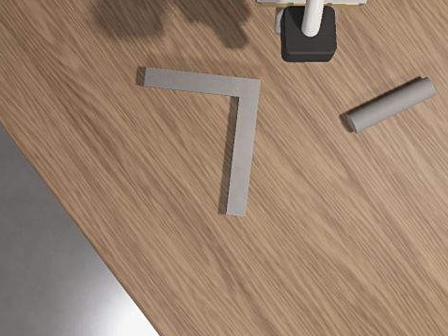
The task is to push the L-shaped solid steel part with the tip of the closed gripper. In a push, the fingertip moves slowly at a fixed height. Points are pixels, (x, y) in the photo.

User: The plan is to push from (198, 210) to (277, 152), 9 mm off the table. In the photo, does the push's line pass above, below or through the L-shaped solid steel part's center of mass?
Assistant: Below it

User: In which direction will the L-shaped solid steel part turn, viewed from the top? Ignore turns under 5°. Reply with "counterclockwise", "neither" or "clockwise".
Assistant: counterclockwise
